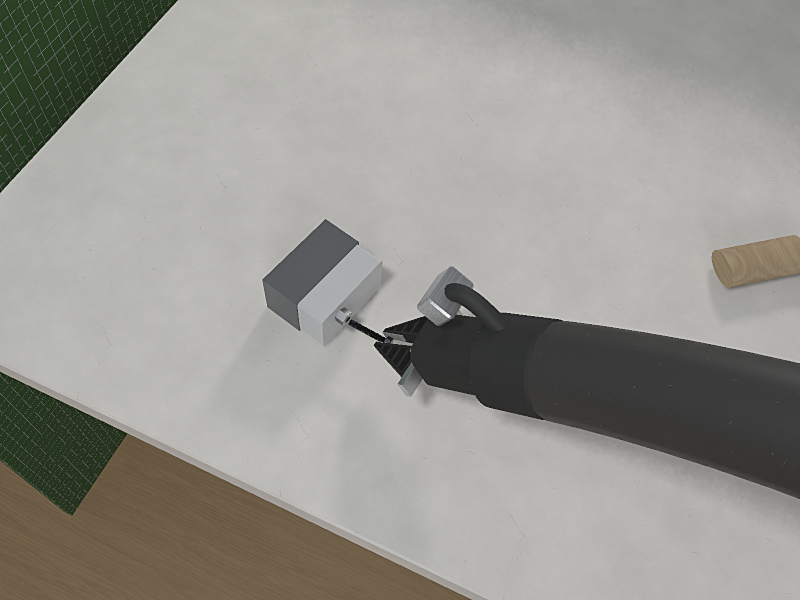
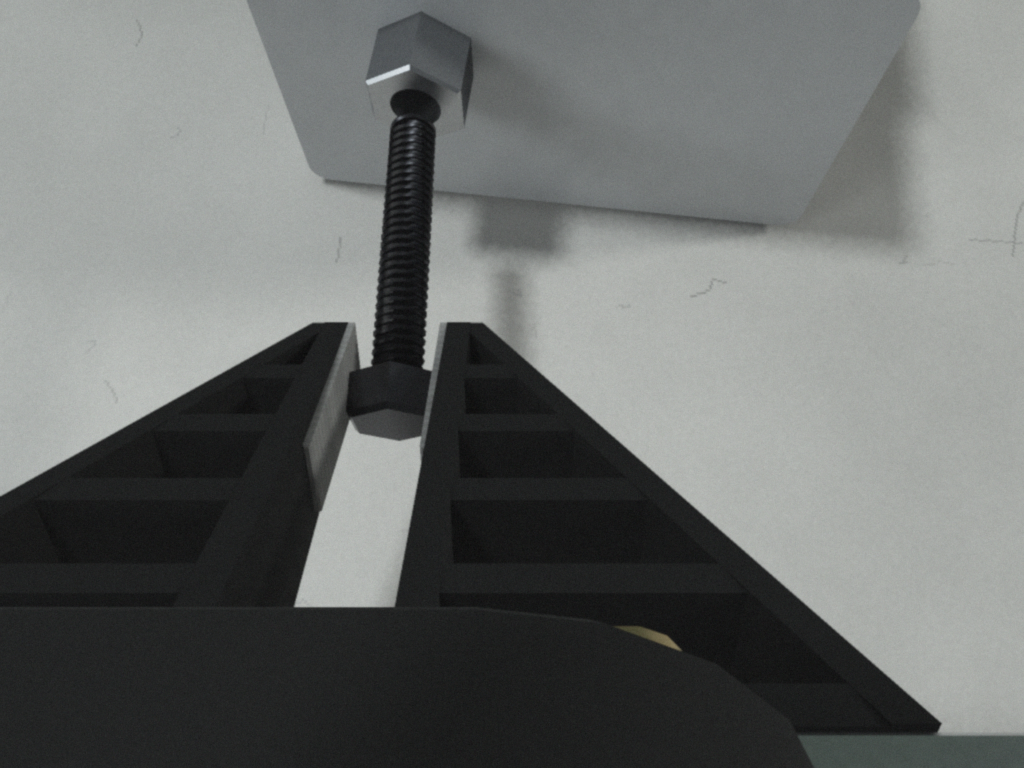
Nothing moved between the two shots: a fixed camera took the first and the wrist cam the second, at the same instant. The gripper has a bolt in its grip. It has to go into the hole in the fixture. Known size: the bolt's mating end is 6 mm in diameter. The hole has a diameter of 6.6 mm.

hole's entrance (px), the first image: (347, 319)
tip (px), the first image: (349, 321)
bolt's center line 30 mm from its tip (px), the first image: (379, 338)
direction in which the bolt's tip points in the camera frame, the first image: [-0.86, -0.45, 0.24]
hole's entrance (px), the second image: (415, 107)
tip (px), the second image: (413, 128)
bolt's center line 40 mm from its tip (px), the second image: (394, 418)
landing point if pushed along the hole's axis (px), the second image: (416, 114)
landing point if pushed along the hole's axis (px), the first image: (347, 320)
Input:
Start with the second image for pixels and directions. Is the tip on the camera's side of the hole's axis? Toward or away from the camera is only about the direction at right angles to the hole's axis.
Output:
no
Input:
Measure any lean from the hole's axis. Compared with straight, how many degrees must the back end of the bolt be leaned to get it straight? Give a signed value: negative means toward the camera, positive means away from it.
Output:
+3.6°
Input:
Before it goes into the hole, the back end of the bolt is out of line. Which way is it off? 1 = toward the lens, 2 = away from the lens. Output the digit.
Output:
1
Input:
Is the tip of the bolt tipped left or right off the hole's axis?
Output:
left
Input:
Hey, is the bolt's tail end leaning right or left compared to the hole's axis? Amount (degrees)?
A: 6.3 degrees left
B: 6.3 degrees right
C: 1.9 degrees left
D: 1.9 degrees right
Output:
B
